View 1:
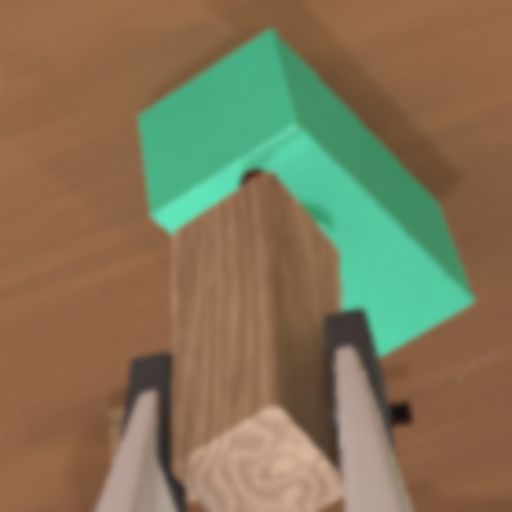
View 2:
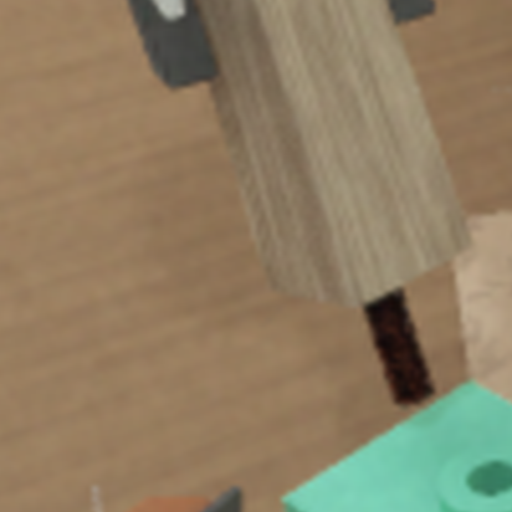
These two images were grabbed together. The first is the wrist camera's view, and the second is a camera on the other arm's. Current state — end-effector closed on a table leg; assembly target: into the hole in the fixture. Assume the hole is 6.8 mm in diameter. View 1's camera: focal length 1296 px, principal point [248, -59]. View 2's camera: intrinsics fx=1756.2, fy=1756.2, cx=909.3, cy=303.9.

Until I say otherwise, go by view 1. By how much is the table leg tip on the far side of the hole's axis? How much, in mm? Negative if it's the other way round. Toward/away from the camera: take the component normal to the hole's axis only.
-19.8

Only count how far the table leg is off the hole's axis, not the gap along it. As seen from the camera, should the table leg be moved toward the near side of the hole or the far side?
far

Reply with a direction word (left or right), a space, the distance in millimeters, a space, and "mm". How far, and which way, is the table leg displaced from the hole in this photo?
left 4.6 mm

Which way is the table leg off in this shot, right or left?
It's off to the left.

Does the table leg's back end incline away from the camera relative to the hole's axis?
no

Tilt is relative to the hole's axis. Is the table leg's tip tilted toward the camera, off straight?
No.

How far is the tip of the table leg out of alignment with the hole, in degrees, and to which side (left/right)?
6 degrees, right
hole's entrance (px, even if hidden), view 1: [296, 246]
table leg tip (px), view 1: [255, 181]
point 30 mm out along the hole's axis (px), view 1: [330, 383]
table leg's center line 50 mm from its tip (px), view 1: [258, 369]
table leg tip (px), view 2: [414, 396]
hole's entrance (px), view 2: [492, 478]
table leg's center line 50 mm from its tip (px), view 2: [300, 45]
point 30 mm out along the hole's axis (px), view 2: [470, 289]
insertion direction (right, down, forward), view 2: [-0.05, 0.81, 0.58]
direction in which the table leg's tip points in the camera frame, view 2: [0.17, 0.90, 0.41]
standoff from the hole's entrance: 0.9 mm
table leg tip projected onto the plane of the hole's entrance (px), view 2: [415, 401]
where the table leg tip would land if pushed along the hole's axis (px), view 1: [254, 177]

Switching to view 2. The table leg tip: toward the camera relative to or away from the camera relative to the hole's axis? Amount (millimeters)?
away, 18.4 mm

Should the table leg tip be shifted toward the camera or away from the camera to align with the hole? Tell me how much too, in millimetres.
toward, 18.4 mm

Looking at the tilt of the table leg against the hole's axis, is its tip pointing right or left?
right
